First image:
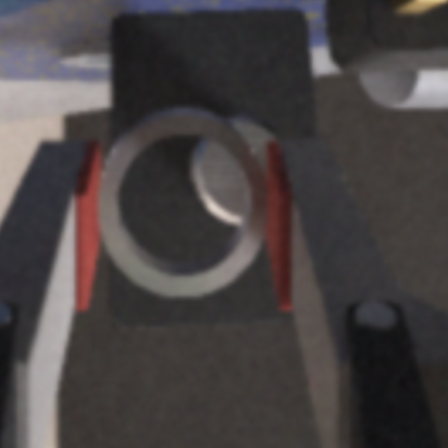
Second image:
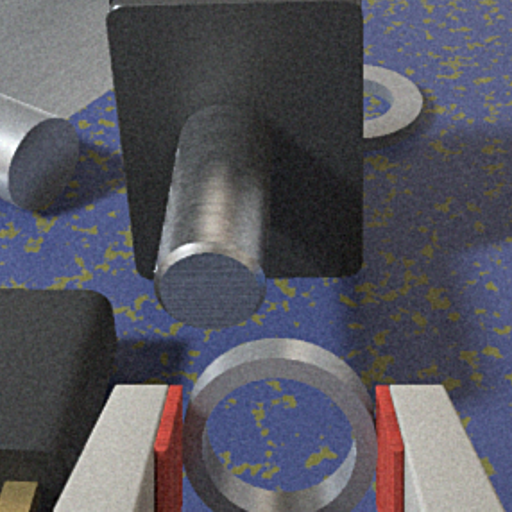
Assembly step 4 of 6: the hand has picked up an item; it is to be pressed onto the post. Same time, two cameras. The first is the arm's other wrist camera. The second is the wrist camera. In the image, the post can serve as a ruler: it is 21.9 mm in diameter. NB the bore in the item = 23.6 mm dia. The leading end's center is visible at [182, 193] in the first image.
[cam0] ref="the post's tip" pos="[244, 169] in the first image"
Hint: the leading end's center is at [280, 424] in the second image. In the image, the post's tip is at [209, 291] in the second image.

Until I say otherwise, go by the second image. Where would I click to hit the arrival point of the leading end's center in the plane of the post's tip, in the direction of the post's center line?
[282, 276]

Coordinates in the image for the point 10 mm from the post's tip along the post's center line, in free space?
[205, 331]

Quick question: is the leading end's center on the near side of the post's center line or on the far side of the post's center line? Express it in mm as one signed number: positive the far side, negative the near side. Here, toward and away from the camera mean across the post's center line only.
-5

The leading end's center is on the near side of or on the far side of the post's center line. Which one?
Near side

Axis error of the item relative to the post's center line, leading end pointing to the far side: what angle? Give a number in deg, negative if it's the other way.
15

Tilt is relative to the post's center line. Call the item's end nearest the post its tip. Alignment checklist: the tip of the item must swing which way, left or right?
left

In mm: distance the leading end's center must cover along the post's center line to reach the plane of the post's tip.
34 mm

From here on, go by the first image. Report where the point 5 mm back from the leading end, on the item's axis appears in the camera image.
[183, 202]

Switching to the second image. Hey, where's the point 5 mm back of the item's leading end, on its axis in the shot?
[278, 445]

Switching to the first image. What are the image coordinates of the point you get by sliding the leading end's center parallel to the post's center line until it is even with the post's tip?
[180, 189]

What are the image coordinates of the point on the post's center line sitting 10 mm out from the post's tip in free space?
[247, 169]

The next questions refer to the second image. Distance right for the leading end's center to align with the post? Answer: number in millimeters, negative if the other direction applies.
-14

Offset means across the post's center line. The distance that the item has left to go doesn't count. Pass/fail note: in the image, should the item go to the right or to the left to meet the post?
To the left

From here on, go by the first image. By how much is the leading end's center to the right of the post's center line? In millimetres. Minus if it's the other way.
-14

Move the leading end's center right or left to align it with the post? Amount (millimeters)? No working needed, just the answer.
Right, 14 mm

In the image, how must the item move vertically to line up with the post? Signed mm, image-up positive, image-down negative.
+4 mm

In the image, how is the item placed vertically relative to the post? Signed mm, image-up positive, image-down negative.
-4 mm
